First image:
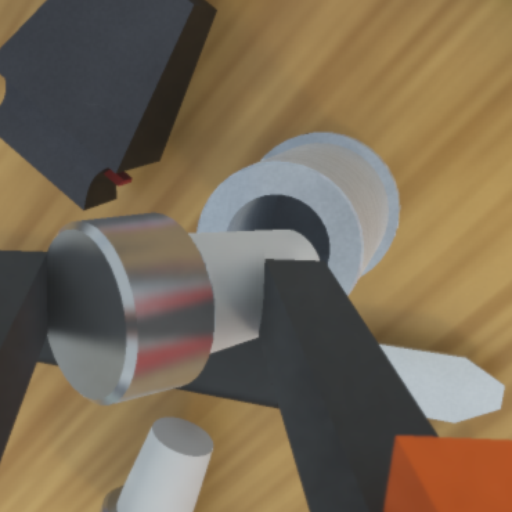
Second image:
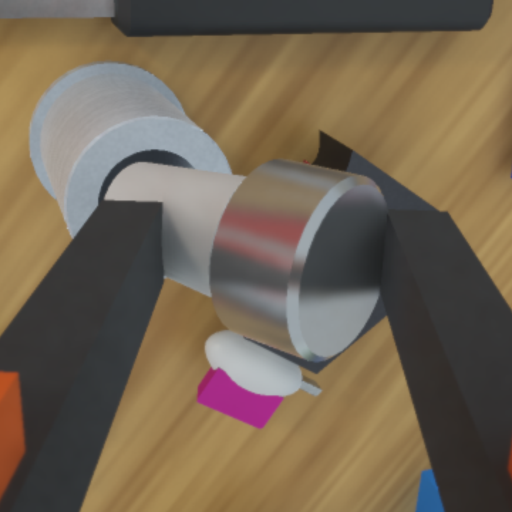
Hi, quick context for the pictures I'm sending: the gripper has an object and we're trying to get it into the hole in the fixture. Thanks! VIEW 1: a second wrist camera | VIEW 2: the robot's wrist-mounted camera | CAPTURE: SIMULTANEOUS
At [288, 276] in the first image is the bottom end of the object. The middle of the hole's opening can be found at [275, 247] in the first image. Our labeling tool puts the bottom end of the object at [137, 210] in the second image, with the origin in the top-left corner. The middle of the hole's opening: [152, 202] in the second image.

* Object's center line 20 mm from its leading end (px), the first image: [186, 295]
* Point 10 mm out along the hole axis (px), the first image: [261, 260]
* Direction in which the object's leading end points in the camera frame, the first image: [0.83, -0.16, 0.53]
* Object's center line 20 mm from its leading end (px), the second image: [240, 240]
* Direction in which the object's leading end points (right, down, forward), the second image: [-0.80, -0.25, 0.54]
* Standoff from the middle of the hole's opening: 9.3 mm
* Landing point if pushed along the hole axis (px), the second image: [125, 191]
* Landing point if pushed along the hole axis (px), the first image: [300, 264]
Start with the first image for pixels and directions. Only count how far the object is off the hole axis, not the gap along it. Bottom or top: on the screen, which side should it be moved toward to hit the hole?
top
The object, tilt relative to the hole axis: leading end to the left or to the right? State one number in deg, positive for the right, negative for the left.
34
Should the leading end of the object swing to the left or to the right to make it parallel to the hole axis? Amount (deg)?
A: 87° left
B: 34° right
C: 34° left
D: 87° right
C
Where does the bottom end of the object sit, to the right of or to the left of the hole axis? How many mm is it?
Right, 4.3 mm
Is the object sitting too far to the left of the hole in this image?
No
